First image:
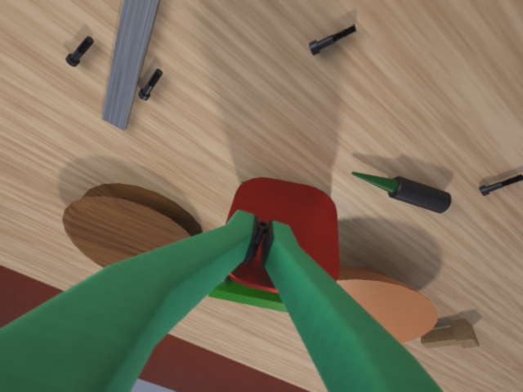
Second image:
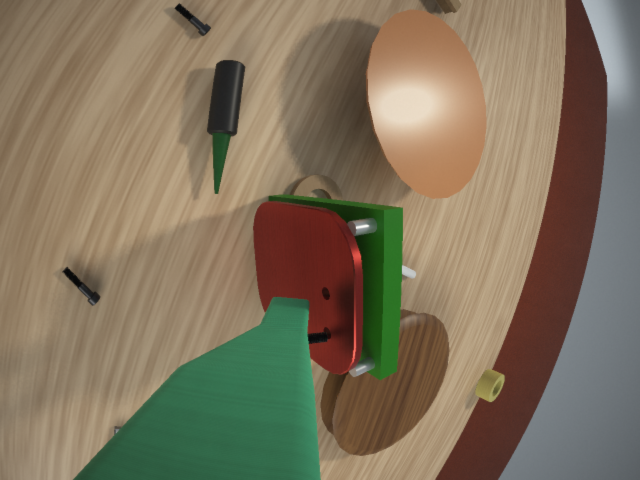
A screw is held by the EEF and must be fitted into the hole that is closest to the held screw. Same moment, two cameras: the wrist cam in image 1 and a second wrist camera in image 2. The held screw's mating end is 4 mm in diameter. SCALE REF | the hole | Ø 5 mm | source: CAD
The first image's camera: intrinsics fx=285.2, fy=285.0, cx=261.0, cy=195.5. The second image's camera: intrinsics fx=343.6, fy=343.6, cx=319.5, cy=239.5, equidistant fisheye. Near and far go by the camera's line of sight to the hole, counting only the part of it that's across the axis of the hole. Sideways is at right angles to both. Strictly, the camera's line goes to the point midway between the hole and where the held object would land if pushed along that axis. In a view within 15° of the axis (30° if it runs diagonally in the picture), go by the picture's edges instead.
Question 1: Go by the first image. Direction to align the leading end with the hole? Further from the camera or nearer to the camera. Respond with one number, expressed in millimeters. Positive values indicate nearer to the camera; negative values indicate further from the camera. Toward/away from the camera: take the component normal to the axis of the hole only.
-1.7

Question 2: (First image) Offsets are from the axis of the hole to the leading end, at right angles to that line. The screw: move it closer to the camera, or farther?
Farther

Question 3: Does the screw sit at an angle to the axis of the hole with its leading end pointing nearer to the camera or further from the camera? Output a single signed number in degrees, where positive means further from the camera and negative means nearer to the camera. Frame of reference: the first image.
-10

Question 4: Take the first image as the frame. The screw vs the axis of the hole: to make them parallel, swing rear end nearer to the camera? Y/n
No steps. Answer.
Yes

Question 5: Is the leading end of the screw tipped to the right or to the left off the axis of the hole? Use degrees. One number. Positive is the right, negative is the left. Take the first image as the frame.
-8
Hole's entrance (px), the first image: (252, 254)
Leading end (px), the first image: (251, 255)
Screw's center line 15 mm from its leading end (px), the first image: (259, 234)
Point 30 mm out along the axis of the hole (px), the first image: (258, 216)
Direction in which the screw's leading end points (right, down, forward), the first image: [-0.27, 0.79, 0.55]
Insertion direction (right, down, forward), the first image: [-0.12, 0.71, 0.69]
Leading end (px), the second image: (326, 336)
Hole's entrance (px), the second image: (327, 333)
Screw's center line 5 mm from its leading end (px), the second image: (313, 338)
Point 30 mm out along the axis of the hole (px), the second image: (254, 357)
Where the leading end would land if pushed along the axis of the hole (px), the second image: (329, 335)
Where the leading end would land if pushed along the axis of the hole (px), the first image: (251, 257)

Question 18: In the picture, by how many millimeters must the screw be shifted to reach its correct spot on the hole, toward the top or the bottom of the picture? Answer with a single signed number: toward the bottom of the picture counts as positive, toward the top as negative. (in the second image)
-1.2 mm

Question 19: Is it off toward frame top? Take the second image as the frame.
No

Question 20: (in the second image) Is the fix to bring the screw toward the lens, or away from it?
Away from the lens, 1.3 mm.
